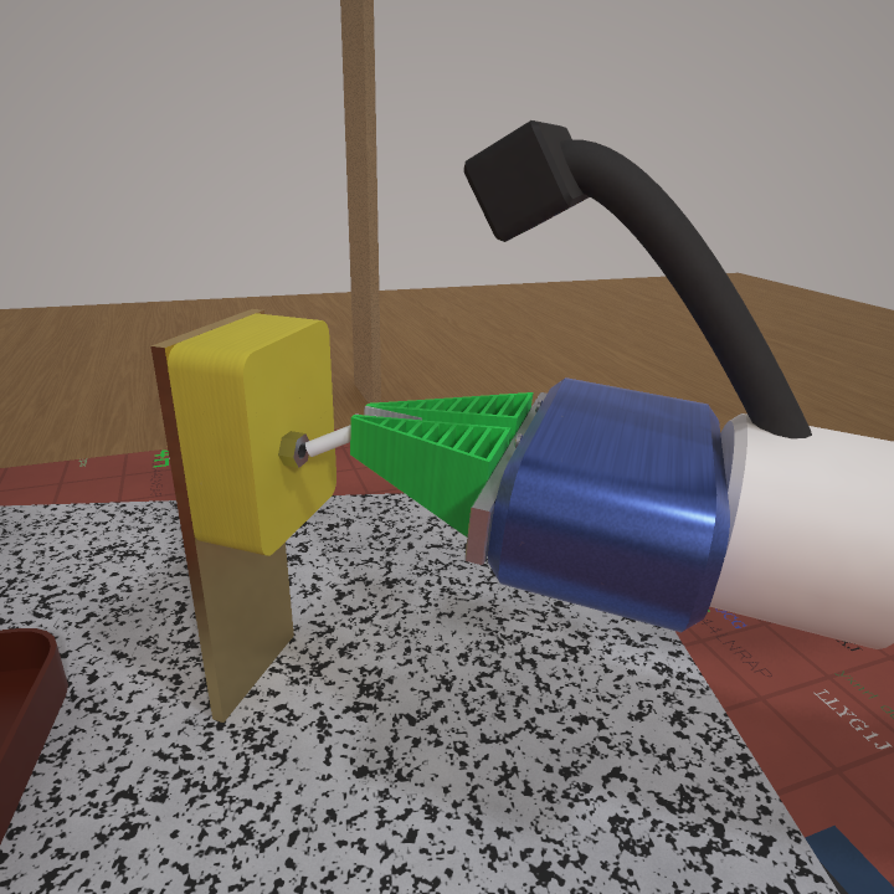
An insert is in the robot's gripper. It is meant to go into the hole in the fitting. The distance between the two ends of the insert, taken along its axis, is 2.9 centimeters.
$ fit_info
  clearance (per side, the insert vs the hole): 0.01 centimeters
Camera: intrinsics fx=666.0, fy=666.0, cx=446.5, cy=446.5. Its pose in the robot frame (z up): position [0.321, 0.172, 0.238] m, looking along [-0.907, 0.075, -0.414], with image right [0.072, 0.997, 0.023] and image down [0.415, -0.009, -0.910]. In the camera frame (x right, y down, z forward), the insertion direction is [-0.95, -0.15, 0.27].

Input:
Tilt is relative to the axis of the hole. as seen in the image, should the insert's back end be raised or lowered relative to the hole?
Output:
it should be lowered.
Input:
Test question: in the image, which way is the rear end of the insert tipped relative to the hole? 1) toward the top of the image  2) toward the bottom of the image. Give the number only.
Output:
1
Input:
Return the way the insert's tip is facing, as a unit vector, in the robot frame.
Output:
[-0.02, -0.92, -0.39]
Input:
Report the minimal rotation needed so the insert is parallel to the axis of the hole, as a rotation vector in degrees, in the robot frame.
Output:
[-22, 9, -20]
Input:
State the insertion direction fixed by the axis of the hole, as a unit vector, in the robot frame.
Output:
[-0.38, -0.93, 0.00]
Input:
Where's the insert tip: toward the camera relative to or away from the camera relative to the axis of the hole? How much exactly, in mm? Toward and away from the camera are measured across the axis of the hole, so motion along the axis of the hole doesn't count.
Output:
away, 1.9 mm
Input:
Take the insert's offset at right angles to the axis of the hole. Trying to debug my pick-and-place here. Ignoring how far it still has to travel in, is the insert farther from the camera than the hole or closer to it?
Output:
Farther
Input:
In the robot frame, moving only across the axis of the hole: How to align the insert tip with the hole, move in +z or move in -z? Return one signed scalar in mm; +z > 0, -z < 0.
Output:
0.2
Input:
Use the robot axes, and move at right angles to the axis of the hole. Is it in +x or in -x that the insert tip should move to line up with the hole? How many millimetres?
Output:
+x, 1.9 mm
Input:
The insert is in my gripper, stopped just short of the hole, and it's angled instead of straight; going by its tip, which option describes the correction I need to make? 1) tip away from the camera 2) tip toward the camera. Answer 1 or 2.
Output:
1
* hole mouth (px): (302, 450)
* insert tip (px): (309, 449)
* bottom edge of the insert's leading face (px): (311, 457)
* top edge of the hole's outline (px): (303, 442)
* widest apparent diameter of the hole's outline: 16 px
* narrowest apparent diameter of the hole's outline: 8 px
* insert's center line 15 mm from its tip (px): (344, 435)
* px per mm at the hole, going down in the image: 2.6
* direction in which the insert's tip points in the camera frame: [-0.93, 0.35, 0.11]
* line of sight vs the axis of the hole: 62 deg
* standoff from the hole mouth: 1.7 mm
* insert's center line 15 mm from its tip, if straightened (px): (344, 455)
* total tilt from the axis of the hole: 31 deg
